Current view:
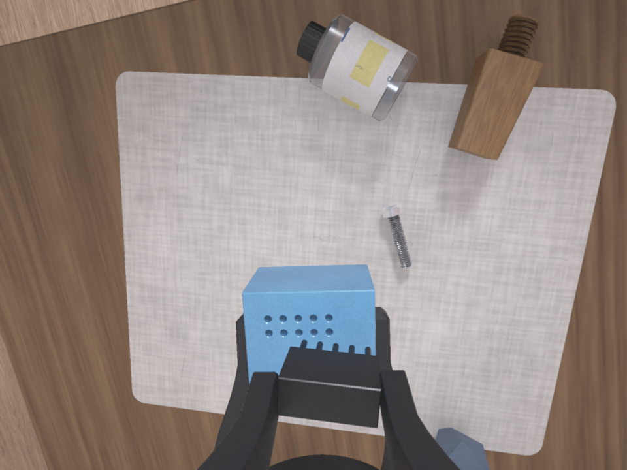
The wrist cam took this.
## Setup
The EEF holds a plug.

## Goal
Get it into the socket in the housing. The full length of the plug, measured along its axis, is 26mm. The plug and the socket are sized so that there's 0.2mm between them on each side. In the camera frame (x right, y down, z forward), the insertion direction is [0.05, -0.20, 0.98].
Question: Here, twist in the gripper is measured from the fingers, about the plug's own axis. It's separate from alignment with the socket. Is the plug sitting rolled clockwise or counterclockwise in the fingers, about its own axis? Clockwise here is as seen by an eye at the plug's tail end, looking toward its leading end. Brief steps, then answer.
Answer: Across its leading end, its midline runs from (301, 349) to (370, 357)
Square in the fingers, that would run from (301, 352) to (370, 354)
So it's rolled about 5° clockwise
=> Clockwise
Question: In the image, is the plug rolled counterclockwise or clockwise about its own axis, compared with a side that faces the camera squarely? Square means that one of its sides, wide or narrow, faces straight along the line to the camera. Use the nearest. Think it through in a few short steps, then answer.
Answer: Across its leading end, its midline runs from (301, 349) to (370, 357)
Square to the camera, that would run from (301, 346) to (370, 359)
So it's rolled about 5° counterclockwise
=> Counterclockwise
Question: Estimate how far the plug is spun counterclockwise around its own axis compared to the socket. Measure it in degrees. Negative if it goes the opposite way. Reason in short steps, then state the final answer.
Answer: Across its leading end, its midline runs from (301, 349) to (370, 357)
Matched to the socket, that would run from (301, 352) to (370, 354)
So it's rolled about 5° clockwise
=> -5
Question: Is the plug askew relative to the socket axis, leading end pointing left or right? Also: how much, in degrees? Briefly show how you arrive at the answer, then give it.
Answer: Leading end at (335, 353)
20 mm back along its center line: (329, 389)
If it were straight, that would be at (335, 389)
The difference has a component of 6.0 px left
At about 3.69 px/mm, that's 6.0 / 3.69 = 1.6 mm
Its tail end leans asin(1.6 / 20) = 5° that way, so its leading end points right
=> Right, 5°
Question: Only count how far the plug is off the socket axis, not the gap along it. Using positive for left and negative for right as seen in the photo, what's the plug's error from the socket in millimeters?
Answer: -12.8 mm
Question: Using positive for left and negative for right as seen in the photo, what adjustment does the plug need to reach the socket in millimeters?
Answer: +12.8 mm
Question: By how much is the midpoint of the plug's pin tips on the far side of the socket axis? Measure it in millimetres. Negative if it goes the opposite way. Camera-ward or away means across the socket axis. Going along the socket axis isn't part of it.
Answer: +5.3
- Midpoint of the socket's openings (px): (298, 326)
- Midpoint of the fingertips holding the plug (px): (329, 387)
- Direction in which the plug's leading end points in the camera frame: [0.13, -0.20, 0.97]
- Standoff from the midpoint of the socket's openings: 6.0 mm
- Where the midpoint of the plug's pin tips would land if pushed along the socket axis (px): (335, 344)
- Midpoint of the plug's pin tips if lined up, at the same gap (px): (296, 334)
